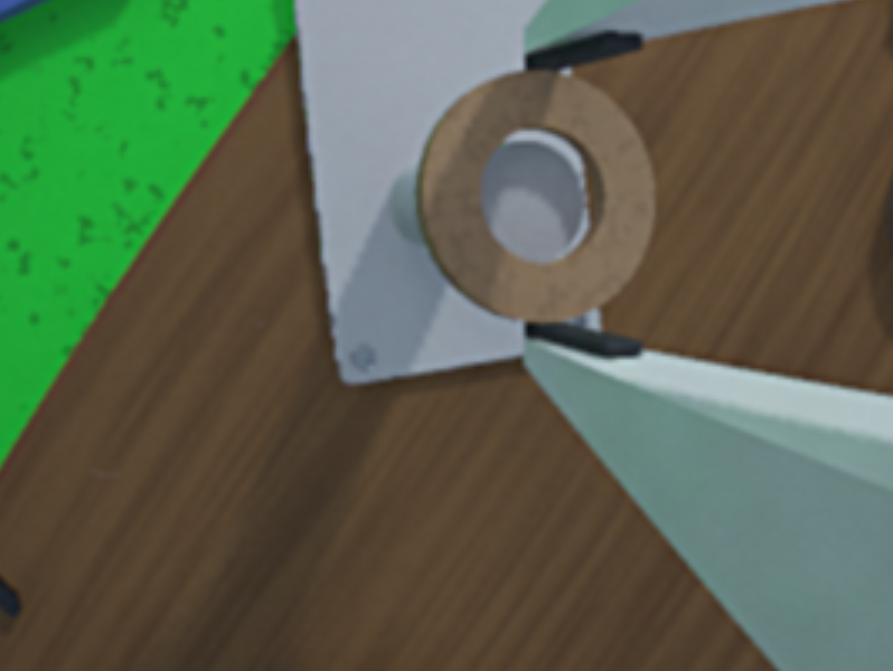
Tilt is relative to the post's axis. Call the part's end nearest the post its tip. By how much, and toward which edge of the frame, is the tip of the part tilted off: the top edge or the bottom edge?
4° toward the bottom edge
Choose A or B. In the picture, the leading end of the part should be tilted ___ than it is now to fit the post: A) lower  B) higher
B
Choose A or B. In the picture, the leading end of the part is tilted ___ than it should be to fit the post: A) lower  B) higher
A
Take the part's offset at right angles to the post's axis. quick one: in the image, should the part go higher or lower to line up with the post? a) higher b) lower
b
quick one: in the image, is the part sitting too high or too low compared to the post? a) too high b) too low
a
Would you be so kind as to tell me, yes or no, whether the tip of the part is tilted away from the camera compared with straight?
No
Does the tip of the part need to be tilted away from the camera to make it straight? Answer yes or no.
yes
